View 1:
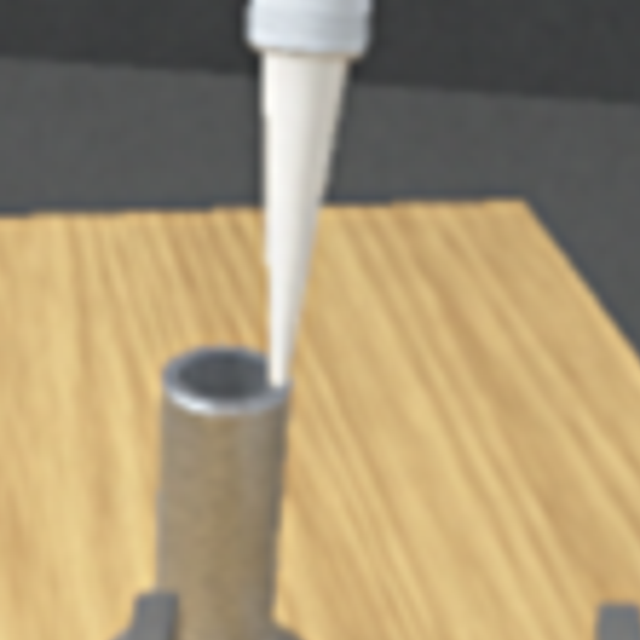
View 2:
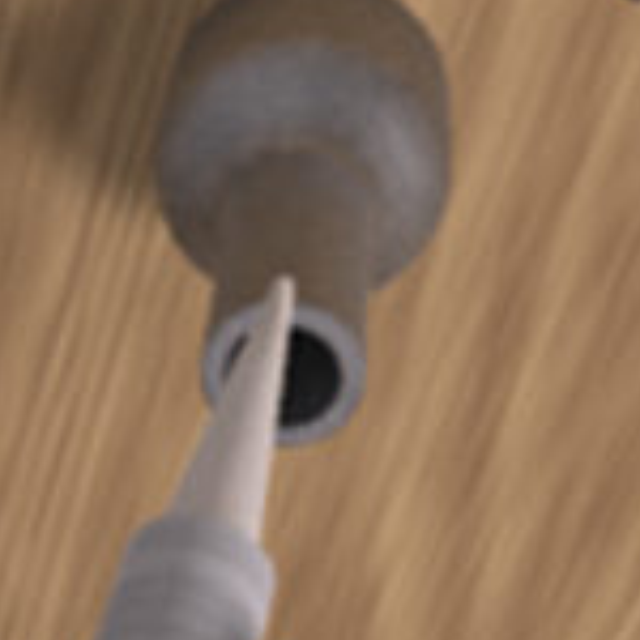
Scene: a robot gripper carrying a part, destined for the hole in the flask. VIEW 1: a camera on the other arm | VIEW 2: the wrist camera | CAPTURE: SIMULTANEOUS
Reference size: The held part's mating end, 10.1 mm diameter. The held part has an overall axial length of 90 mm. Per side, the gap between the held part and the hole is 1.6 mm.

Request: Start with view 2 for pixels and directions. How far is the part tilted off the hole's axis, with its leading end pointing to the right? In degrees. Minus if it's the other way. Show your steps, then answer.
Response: Leading end at [283, 284]
30 mm back along its center line: [227, 472]
If it were straight, that would be at [270, 421]
The difference has a component of 37.9 px to the left
At about 10.58 px/mm, that's 37.9 / 10.58 = 3.6 mm
Its rear end leans asin(3.6 / 30) = 7° that way, so its leading end points to the right
So: 7
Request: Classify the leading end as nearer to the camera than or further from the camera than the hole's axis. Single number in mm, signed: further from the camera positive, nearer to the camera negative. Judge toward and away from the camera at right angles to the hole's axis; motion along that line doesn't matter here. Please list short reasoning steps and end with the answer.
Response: View 2: leading end at [283, 284], hole at [282, 376]
View 1: leading end at [279, 383], hole at [227, 376]
Let g be the gap along the axis, d the offset away from view 2's camera, and s the offset to the right in view 2
s ≈ -0.8 mm
In view 2 it looks -9.7 mm out along the axis: 0.46 g + 0.89 d = -9.7
In view 1 it looks -0.6 mm out along the axis: 0.86 g + 0.46 d - 0.22 s = -0.6
Solving: g = 6.8 mm, d = -14.4 mm
So: -14.4
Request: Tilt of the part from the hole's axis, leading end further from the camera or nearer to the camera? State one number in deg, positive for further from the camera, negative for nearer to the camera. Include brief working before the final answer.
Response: Leading end at [283, 284]
30 mm back along its center line: [227, 472]
If it were straight, that would be at [270, 421]
The difference has a component of 60.2 px further from the camera
At about 9.17 px/mm, that's 60.2 / 9.17 = 6.6 mm
Its rear end leans asin(6.6 / 30) = 13° that way, so its leading end points nearer to the camera
So: -13
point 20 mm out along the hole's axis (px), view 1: [234, 246]
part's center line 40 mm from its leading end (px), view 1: [304, 74]
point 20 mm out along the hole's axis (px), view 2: [274, 466]
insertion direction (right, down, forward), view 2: [0.13, -0.50, 0.86]
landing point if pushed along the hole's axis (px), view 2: [286, 256]
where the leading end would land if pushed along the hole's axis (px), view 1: [276, 428]
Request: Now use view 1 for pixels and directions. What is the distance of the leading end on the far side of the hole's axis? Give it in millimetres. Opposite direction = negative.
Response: -12.8
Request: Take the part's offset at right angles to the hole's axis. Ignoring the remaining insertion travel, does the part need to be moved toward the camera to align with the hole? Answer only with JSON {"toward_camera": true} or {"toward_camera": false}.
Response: {"toward_camera": false}
